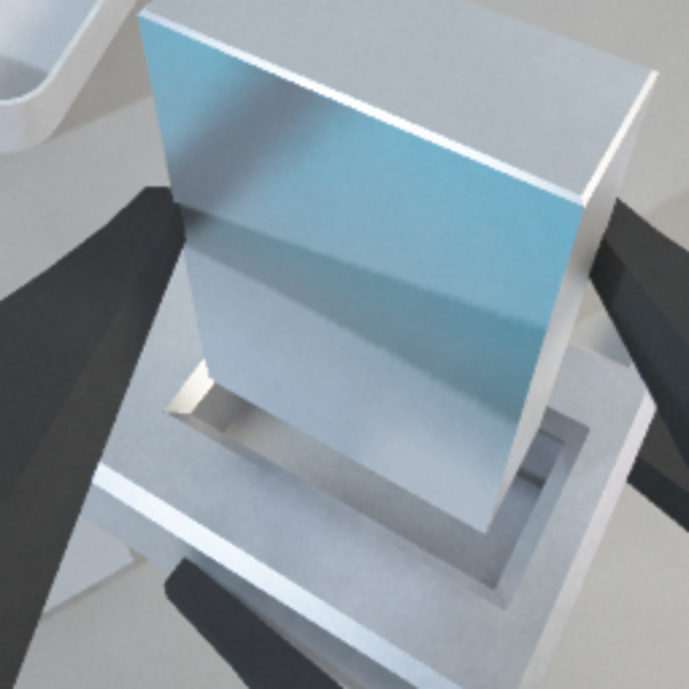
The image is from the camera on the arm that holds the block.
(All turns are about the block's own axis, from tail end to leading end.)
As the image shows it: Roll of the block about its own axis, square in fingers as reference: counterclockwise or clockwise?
clockwise
